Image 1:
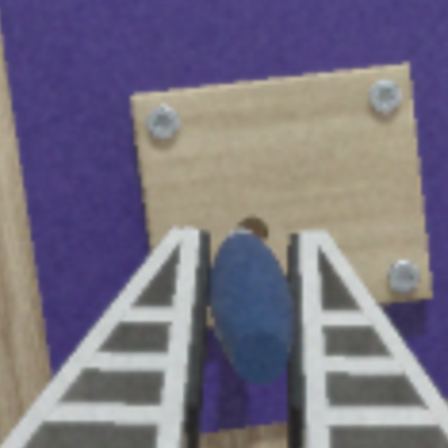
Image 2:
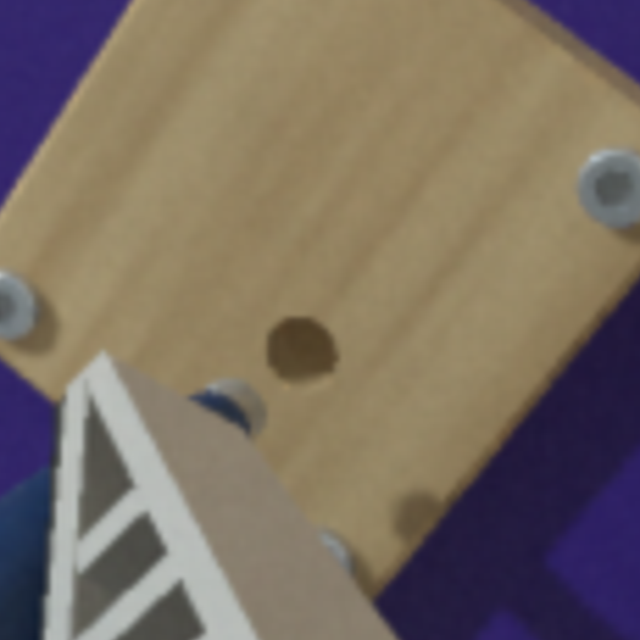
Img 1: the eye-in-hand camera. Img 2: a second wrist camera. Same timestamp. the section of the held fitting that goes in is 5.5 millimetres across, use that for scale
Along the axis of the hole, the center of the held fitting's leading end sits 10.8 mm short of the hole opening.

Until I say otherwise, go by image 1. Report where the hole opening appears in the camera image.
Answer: (252, 233)

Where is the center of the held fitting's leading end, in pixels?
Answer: (239, 243)

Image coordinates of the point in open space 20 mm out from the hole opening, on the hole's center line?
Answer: (254, 255)

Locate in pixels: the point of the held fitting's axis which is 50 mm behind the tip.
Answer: (254, 321)

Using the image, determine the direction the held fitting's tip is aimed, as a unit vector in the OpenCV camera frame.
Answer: [-0.11, -0.11, 0.99]

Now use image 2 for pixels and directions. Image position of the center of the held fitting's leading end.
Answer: (234, 410)

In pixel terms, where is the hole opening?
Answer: (301, 353)

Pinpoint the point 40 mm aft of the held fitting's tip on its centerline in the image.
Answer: (9, 606)

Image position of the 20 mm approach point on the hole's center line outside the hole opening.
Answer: (212, 431)

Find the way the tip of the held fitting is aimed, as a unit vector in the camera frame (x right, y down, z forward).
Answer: [0.36, -0.24, 0.90]

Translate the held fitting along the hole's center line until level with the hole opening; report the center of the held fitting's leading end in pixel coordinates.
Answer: (281, 370)

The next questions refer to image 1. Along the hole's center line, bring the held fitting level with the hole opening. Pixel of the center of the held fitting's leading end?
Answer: (239, 232)

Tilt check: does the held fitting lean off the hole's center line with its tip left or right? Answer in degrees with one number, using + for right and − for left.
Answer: -1

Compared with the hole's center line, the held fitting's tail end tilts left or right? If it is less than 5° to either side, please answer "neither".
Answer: neither

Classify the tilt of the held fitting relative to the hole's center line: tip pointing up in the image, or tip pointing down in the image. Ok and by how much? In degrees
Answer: 0°

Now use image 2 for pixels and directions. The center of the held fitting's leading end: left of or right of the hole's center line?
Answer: Left

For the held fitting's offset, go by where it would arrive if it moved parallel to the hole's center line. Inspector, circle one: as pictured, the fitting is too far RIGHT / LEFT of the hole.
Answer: Left

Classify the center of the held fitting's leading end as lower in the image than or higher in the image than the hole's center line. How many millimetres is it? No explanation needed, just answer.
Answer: Lower, 2 mm

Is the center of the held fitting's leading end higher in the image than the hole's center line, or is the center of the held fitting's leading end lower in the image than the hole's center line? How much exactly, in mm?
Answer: Lower, 2 mm
